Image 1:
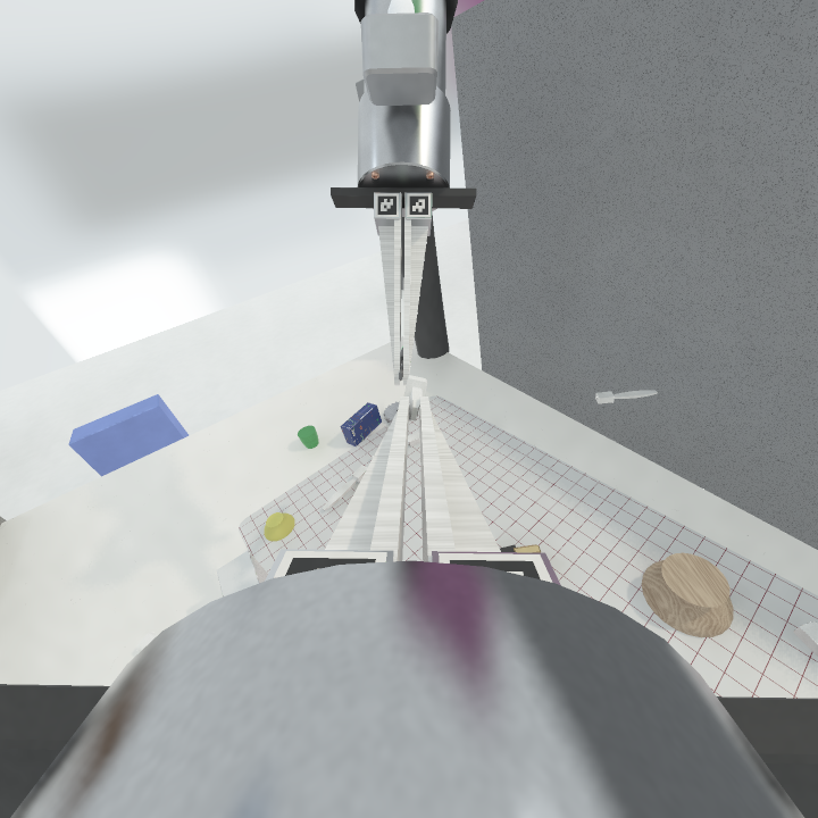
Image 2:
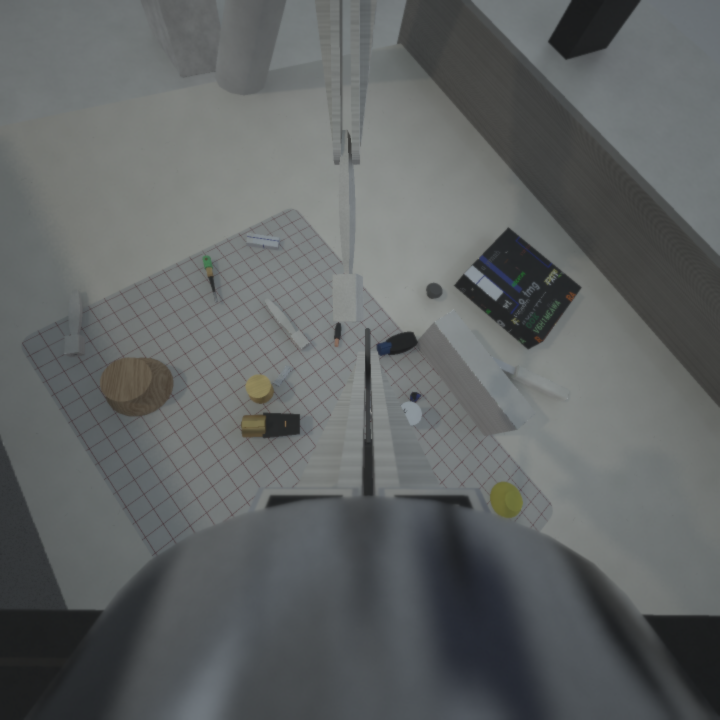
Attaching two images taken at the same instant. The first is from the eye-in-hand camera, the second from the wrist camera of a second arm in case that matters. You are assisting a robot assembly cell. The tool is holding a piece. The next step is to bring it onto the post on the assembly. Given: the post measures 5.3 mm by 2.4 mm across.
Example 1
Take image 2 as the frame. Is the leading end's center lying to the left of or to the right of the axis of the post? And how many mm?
Left, 9.0 mm
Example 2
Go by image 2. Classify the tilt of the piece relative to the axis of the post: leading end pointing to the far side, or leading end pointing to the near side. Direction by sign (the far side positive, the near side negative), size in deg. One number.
5.3
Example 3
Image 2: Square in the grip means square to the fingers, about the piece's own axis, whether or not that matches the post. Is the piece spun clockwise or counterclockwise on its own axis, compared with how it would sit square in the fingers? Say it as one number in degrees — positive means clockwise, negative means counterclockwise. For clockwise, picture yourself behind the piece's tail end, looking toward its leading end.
11.8
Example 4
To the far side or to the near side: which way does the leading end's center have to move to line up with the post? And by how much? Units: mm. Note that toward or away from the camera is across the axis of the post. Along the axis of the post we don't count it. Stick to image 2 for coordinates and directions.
Near side, 6.9 mm
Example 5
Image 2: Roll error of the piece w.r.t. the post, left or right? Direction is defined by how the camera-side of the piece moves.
Left
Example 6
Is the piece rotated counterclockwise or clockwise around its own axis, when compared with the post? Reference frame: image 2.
Clockwise
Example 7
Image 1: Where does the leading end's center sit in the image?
(415, 388)
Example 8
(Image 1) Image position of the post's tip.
(400, 376)
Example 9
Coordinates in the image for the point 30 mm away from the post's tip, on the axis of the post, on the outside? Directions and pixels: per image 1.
(398, 386)
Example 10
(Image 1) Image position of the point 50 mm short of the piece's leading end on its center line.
(414, 400)
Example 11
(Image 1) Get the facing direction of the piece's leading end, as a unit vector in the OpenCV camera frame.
[0.01, -0.18, 0.98]
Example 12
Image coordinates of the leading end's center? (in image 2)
(348, 321)
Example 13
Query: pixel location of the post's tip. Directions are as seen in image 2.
(367, 328)
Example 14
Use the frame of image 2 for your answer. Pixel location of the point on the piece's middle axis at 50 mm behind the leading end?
(347, 213)
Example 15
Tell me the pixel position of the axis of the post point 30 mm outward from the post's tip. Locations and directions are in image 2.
(367, 262)
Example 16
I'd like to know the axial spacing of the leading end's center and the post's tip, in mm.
3.5 mm
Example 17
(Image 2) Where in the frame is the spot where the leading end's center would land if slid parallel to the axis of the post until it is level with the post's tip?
(348, 328)
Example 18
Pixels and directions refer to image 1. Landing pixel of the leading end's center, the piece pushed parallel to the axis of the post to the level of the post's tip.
(415, 386)
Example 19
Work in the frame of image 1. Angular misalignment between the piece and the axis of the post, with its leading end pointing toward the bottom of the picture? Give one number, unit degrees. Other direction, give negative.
5.3
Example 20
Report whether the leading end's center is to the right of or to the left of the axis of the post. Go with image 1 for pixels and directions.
Right
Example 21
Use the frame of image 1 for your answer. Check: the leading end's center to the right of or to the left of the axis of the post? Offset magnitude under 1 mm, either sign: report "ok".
Right
